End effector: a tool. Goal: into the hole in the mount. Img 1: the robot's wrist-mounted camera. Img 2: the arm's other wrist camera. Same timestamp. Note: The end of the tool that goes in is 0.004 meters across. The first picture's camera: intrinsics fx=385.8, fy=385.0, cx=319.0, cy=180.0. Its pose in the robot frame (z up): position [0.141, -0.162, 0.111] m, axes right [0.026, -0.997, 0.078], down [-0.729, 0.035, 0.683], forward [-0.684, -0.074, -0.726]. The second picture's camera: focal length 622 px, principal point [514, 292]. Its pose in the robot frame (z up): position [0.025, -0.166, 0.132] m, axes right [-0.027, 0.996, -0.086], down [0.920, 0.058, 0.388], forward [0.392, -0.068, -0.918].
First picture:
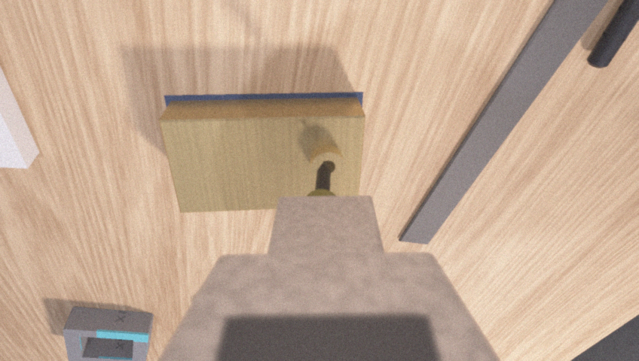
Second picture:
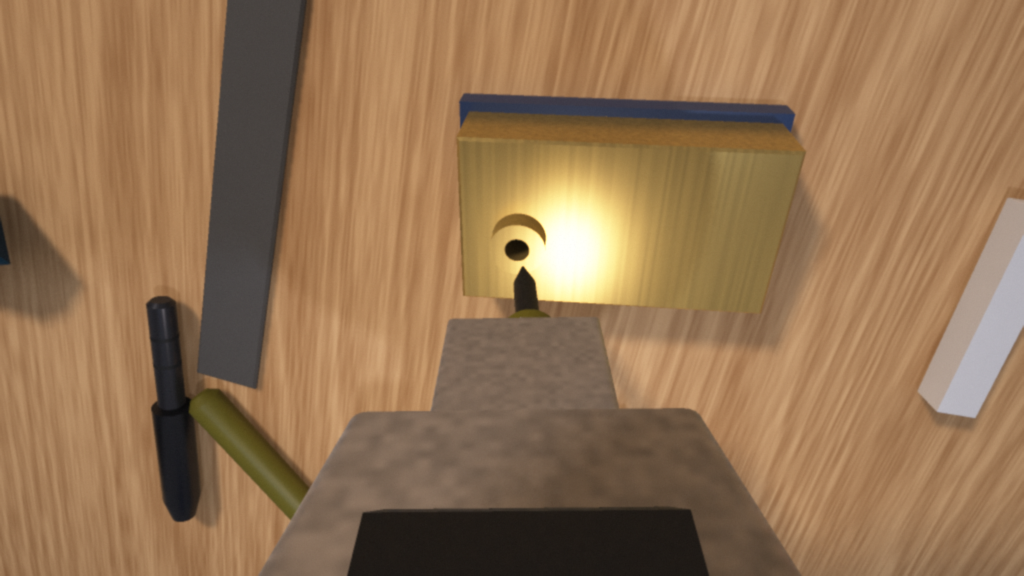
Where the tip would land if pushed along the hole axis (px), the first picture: [324, 159]
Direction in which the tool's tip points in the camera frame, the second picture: [-0.04, -0.54, 0.84]
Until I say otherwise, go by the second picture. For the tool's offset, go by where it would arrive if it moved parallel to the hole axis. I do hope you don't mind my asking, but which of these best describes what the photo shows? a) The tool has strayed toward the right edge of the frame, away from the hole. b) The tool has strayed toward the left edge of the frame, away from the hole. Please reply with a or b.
a
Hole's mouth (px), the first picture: [327, 167]
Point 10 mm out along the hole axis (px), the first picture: [331, 185]
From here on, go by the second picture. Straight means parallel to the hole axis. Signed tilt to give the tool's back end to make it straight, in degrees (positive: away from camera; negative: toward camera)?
+2°
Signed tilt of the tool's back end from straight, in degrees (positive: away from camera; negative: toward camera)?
-2°
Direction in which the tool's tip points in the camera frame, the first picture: [0.05, -0.56, 0.83]
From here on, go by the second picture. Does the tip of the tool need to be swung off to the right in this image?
Yes.
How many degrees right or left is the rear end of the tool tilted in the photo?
7° right.
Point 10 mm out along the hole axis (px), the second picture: [512, 278]
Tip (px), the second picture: [522, 267]
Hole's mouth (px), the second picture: [517, 250]
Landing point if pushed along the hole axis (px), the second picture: [523, 263]
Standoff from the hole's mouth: 1.4 mm
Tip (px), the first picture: [324, 161]
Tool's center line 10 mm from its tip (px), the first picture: [323, 180]
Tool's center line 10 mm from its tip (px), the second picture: [525, 296]
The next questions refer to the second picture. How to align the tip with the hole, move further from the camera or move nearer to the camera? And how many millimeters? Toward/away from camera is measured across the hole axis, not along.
Nearer, 2.6 mm
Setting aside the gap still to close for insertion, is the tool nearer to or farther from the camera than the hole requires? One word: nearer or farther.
farther
